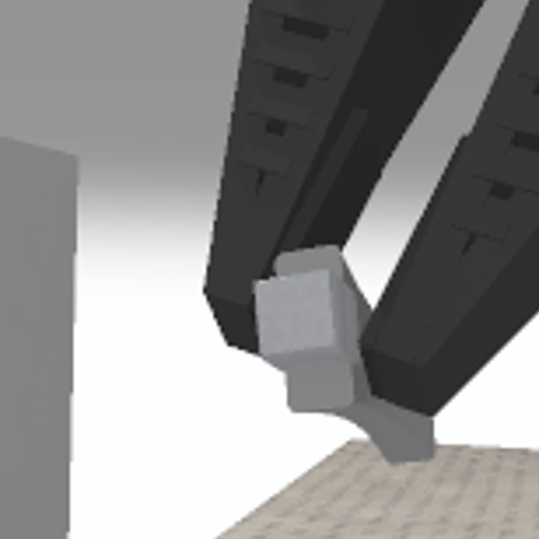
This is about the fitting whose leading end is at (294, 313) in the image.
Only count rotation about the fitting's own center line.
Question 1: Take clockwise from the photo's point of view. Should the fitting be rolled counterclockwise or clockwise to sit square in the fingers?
clockwise
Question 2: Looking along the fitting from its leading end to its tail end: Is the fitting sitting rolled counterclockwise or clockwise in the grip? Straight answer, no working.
counterclockwise
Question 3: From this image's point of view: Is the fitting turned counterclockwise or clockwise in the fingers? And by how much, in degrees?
counterclockwise, 27.5°
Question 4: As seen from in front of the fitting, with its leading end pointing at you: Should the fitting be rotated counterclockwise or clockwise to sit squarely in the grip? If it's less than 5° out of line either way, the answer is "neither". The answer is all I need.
clockwise
